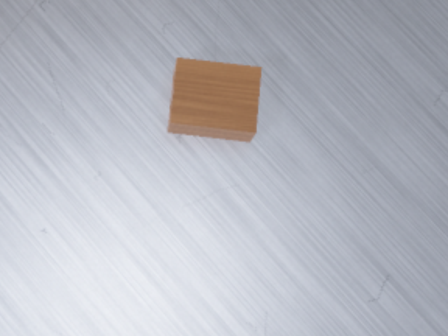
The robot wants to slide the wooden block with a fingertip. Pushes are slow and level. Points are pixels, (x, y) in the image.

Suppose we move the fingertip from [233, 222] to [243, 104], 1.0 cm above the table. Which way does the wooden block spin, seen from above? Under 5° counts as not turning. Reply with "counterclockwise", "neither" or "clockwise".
counterclockwise
